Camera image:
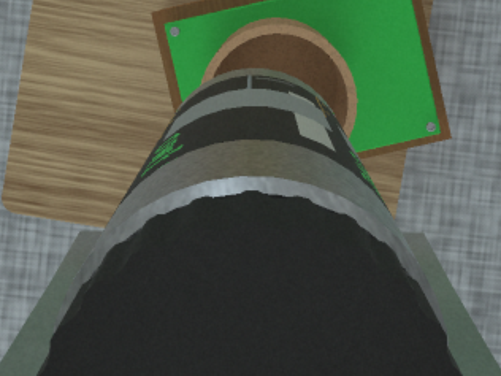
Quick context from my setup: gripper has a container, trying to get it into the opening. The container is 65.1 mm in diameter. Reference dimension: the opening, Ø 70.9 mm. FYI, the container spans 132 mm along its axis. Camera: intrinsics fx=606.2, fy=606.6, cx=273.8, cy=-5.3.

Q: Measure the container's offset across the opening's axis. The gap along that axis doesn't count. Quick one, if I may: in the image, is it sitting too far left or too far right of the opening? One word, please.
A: left
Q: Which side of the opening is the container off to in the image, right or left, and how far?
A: Left, 9.7 mm
